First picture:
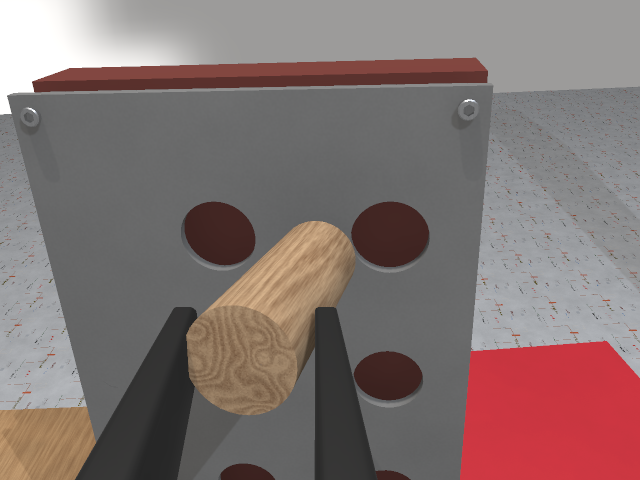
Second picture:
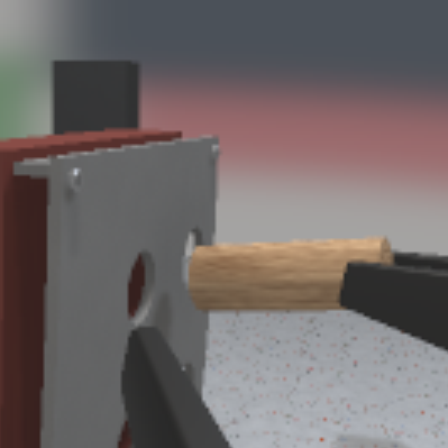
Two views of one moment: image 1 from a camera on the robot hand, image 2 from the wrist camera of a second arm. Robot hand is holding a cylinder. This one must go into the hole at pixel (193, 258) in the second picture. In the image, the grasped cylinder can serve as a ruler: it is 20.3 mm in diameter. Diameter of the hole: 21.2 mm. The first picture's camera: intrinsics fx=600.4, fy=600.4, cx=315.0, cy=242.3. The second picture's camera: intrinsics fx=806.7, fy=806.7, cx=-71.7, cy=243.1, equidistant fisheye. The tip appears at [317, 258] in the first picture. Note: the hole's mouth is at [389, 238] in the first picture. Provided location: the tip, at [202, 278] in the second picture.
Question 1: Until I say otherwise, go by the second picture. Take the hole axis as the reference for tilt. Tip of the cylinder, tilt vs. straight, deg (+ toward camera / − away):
-8.9°
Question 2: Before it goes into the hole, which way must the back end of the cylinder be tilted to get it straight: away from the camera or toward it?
The back end must be tilted 8.9° away from the camera.
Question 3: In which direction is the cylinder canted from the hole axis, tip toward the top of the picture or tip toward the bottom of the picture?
down
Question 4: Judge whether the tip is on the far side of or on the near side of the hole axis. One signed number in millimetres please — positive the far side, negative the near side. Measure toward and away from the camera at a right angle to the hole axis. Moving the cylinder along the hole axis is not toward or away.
-18.0
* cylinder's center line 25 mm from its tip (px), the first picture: [292, 291]
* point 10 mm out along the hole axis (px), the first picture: [390, 254]
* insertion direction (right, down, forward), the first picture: [0.10, -0.43, 0.90]
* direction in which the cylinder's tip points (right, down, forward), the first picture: [0.23, -0.27, 0.94]
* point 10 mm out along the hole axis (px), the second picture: [221, 262]
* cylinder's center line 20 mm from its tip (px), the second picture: [261, 276]
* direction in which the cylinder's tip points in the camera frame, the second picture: [-0.71, 0.04, 0.70]
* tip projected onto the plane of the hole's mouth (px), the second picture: [174, 274]
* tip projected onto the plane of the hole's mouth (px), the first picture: [320, 243]
